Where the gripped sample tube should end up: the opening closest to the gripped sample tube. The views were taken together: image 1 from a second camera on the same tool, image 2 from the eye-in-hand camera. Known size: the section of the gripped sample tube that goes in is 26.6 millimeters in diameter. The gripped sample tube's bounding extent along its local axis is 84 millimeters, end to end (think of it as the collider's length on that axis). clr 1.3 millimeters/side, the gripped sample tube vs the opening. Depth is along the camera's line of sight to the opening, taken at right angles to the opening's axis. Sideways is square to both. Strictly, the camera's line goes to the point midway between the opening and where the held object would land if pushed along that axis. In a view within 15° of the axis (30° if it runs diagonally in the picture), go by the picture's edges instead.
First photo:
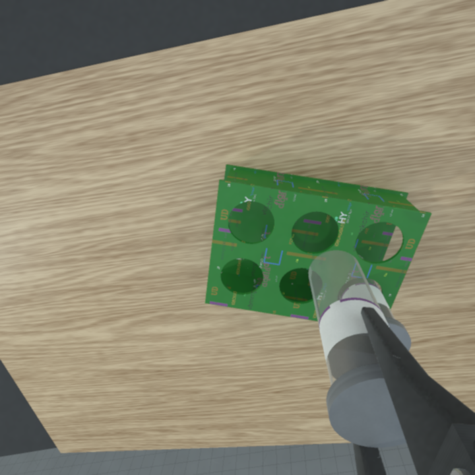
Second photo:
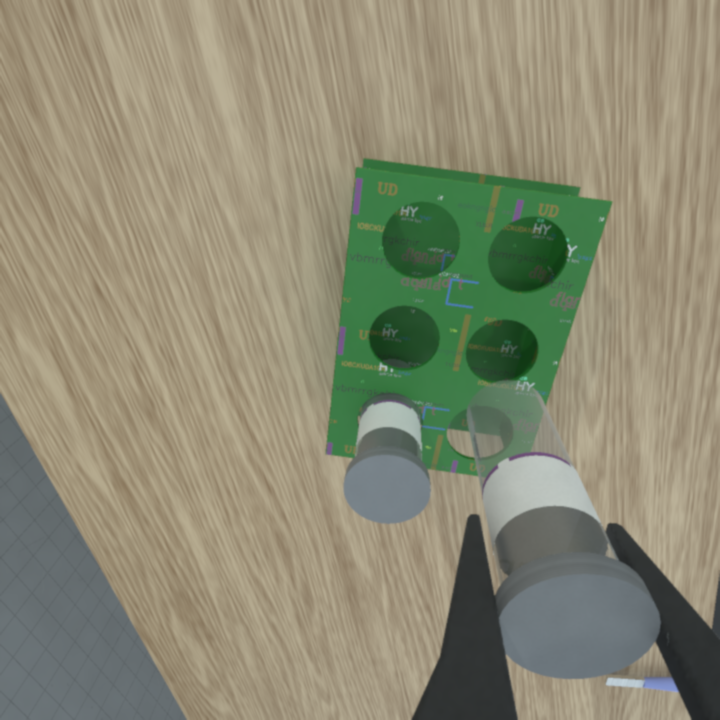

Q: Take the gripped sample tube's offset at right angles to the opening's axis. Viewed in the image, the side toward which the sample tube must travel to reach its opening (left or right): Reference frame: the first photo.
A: Left

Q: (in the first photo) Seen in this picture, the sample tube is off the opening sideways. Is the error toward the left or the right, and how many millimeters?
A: Toward the right, 4 mm

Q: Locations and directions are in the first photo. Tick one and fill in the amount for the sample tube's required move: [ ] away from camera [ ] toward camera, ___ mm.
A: Toward camera, 6 mm

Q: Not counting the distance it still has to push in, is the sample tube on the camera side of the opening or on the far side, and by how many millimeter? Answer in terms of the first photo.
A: On the far side, 6 mm.
